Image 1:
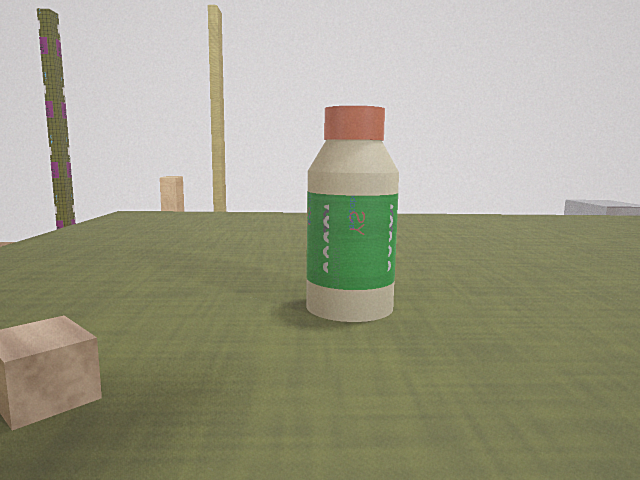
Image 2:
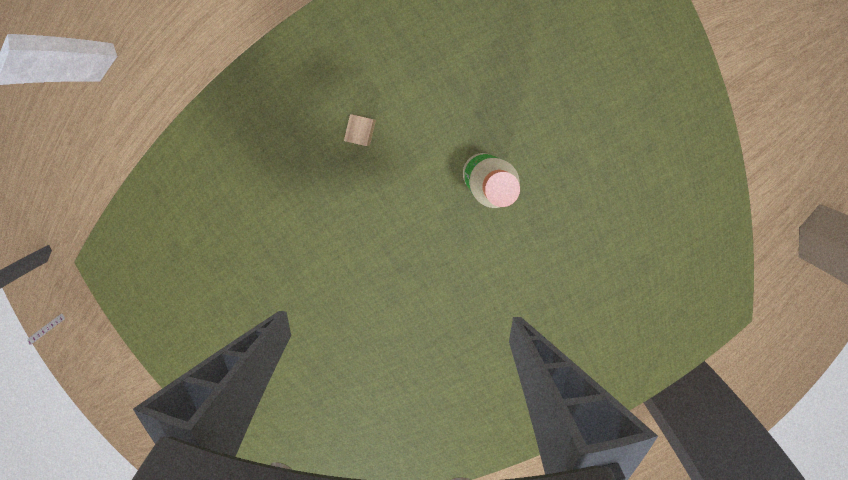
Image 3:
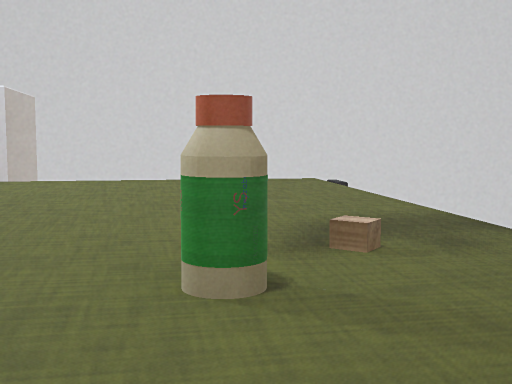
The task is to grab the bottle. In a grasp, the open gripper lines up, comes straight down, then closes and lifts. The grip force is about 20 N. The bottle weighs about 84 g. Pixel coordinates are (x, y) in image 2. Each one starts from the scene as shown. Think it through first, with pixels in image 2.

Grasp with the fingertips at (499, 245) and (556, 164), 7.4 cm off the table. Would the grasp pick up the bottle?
Way in: clear.
Between the pads: nothing. They close 1.0 cm to the side of it.
Answer: No.

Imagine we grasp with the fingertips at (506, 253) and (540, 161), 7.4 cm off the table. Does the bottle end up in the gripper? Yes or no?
Way in: clear.
Between the pads: nothing. They close 0.6 cm to the side of it.
Answer: No
